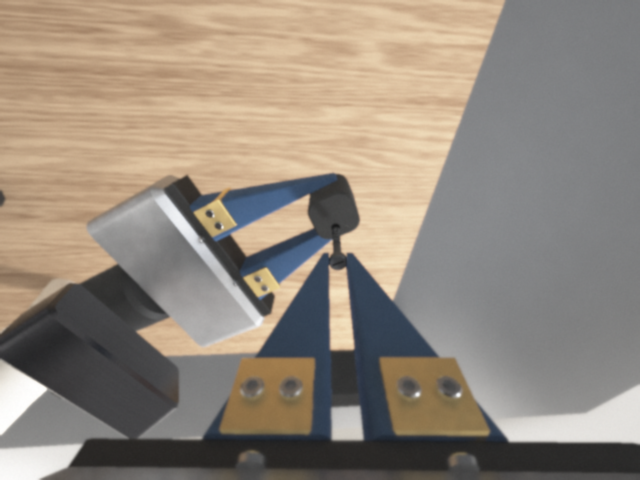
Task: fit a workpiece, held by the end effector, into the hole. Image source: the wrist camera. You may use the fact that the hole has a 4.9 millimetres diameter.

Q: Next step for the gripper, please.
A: It's lined up and straight, so push it straight in.
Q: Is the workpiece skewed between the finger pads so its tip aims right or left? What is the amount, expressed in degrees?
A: 0.0°
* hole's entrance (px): (335,227)
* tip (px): (335,230)
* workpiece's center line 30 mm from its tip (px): (338,261)
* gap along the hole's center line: 3.2 mm
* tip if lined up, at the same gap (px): (335,230)
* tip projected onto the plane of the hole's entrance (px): (335,227)
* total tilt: 0.4°
